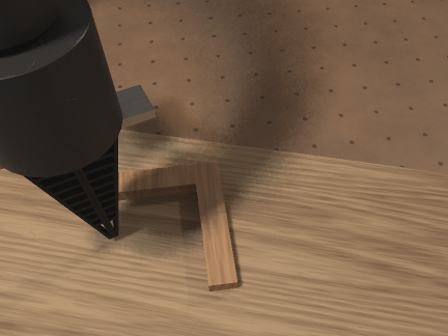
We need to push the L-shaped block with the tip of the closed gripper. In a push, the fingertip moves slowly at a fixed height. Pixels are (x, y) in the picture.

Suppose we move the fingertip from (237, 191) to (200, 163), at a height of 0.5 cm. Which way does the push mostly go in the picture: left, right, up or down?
left

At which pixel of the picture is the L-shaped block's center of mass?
(181, 204)

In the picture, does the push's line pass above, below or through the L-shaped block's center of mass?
Above it

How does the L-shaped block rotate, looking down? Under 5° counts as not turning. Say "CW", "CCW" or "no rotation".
CCW
